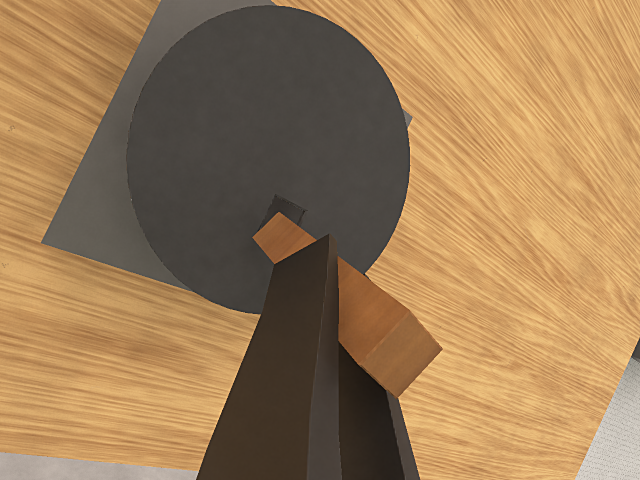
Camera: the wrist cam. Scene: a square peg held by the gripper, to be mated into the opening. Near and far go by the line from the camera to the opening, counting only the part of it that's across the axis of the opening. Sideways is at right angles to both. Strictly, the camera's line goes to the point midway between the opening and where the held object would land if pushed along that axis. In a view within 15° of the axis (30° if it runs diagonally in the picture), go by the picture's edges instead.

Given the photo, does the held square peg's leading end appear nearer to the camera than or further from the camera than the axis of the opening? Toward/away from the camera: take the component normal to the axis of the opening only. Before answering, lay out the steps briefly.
Tip at (277, 236), opening at (283, 220)
Gap along the axis ≈ 9.6 mm
Pushed straight in, it lands at (269, 232)
Its miss has a component of 7.1 px nearer to the camera
Scale that way ≈ 1.87 px/mm
Offset = 7.1 / 1.87 = 3.8 mm
So: Nearer

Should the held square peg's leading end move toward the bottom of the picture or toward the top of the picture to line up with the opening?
Up

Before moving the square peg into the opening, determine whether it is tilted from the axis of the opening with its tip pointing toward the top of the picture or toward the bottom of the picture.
Up

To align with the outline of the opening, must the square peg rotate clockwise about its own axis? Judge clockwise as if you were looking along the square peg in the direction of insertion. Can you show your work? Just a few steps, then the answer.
Across its tip, its midline runs from (265, 248) to (289, 224)
Matched to the opening, that would run from (269, 251) to (285, 221)
So it's rolled about 19° clockwise
So: No

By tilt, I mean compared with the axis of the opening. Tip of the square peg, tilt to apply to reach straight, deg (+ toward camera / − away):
3°

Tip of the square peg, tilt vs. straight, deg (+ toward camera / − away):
-3°
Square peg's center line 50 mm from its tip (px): (317, 274)
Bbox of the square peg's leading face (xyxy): [253, 212, 300, 259]
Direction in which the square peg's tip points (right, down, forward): [-0.39, -0.27, 0.88]
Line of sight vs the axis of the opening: 25°
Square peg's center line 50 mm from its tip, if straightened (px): (330, 264)
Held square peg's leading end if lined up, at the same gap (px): (291, 224)
